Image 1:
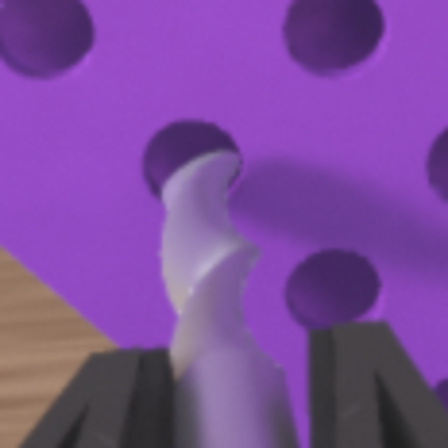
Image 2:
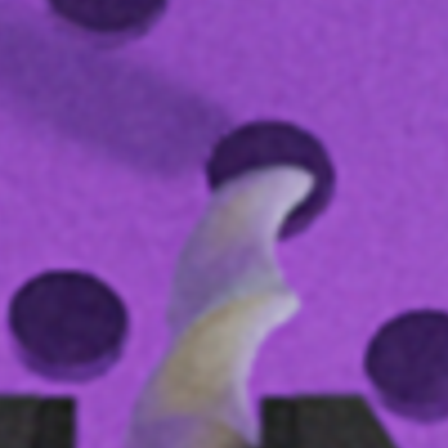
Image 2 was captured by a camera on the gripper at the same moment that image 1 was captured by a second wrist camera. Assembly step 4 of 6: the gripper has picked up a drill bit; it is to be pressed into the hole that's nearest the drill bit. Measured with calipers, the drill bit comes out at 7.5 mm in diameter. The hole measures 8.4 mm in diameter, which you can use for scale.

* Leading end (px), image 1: (201, 177)
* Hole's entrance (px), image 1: (193, 167)
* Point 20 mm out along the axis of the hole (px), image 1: (178, 264)
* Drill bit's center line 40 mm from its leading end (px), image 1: (233, 422)
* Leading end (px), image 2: (256, 195)
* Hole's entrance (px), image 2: (268, 180)
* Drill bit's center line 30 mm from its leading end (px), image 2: (207, 411)
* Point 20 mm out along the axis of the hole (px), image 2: (275, 315)
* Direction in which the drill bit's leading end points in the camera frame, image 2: [0.10, -0.30, 0.95]
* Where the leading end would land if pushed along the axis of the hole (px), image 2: (256, 179)
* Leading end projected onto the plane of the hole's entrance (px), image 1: (202, 166)

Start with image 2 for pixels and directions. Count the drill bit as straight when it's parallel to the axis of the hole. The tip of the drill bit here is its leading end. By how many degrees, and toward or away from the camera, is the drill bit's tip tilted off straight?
2 degrees, away from the camera.

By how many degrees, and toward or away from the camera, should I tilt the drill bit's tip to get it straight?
2 degrees, toward the camera.

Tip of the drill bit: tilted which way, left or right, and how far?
6° to the right

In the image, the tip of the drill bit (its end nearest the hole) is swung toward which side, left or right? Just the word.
right

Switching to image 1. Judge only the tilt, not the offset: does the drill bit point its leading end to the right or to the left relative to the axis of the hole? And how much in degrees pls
Left, 6°

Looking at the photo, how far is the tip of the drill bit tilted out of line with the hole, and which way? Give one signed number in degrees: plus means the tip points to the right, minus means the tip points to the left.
-6°
